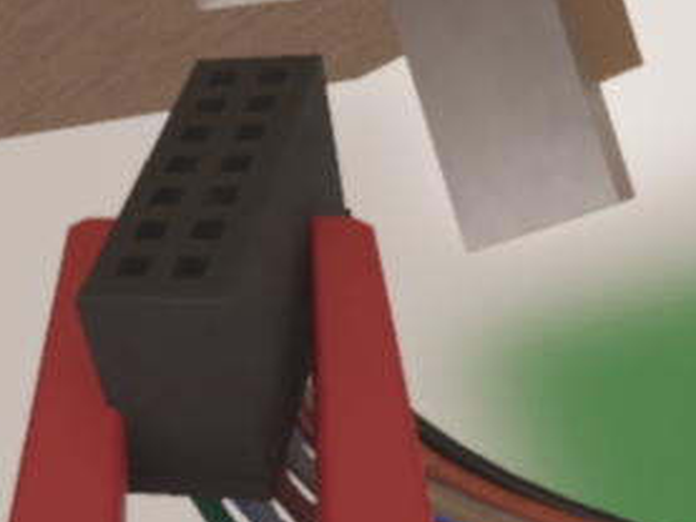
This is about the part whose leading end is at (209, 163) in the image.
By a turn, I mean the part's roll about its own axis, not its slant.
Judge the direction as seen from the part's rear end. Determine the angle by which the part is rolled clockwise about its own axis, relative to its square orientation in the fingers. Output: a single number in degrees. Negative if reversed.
-14
